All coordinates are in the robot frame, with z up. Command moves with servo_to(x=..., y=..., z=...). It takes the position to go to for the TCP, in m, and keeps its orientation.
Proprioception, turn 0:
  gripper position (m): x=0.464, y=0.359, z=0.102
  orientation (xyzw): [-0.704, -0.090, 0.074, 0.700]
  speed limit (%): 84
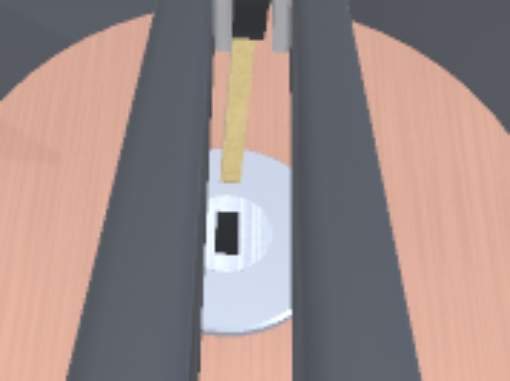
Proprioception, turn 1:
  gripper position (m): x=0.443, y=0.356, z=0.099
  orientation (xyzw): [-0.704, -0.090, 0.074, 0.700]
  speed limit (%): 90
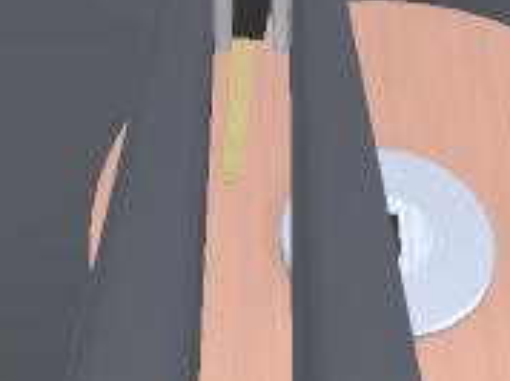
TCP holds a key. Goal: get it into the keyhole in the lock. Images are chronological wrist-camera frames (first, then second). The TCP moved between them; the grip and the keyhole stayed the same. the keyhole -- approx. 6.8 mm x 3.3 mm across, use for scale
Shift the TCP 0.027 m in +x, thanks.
servo_to(x=0.470, y=0.356, z=0.099)

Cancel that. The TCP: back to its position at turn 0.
servo_to(x=0.464, y=0.359, z=0.102)
